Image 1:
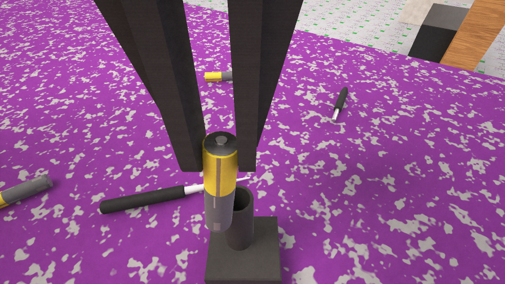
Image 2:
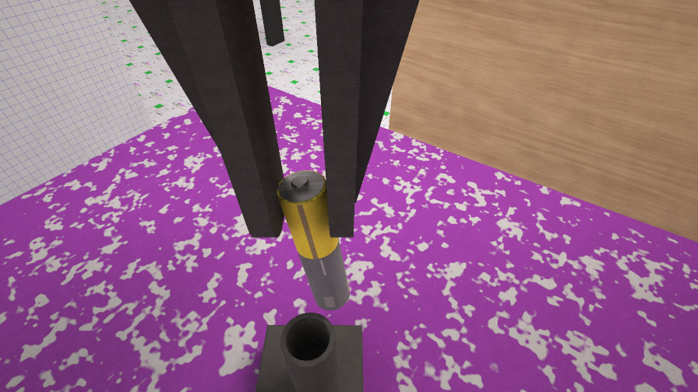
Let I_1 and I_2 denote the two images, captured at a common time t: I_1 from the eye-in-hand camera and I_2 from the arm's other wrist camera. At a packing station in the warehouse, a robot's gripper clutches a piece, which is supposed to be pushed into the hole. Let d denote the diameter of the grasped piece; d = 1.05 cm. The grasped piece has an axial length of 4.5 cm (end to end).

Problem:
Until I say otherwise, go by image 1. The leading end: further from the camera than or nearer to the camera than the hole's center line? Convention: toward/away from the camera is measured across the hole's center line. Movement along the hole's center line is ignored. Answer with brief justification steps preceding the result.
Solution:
Image 1: leading end at (218, 220), hole at (236, 198)
Image 2: leading end at (332, 294), hole at (307, 337)
Let g be the gap along the axis, d the offset away from image 1's camera, and s the offset to the right in image 1
s ≈ -8.5 mm
In image 1 it looks -7.8 mm out along the axis: 0.54 g + 0.84 d + 0.06 s = -7.8
In image 2 it looks 9.7 mm out along the axis: 0.41 g - 0.91 d + 0.08 s = 9.7
Solving: g = 2.5 mm, d = -10.3 mm
Answer: Nearer
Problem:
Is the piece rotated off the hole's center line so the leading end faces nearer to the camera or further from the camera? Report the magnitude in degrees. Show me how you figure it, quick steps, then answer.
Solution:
If it were straight, the piece would be seen about 29° from end-on
It's seen about 28° from end-on
Its top leans 29 - 28 = 1° nearer to the camera, so its leading end points further from the camera
Answer: 1 degree further
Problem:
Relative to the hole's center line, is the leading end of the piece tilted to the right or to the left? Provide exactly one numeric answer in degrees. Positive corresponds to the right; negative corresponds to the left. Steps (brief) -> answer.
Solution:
Leading end at (218, 220)
30 mm back along its center line: (220, 174)
If it were straight, that would be at (209, 173)
The difference has a component of 10.7 px to the right
At about 3.22 px/mm, that's 10.7 / 3.22 = 3.3 mm
Its top leans asin(3.3 / 30) = 6° that way, so its leading end points to the left
Answer: -6
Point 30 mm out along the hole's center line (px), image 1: (232, 151)
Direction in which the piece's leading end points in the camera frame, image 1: [-0.11, 0.71, 0.70]
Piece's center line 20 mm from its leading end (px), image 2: (320, 254)
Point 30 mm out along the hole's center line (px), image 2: (295, 278)
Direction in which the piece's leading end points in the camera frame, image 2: [0.11, 0.71, 0.69]
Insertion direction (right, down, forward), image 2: [0.00, 0.71, 0.70]
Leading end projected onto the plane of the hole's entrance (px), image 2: (332, 298)
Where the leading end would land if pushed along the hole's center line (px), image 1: (219, 223)
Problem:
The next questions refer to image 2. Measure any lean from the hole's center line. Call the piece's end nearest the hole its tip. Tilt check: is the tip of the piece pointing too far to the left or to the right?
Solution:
right
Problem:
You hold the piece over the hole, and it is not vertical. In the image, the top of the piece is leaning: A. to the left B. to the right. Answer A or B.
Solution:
A
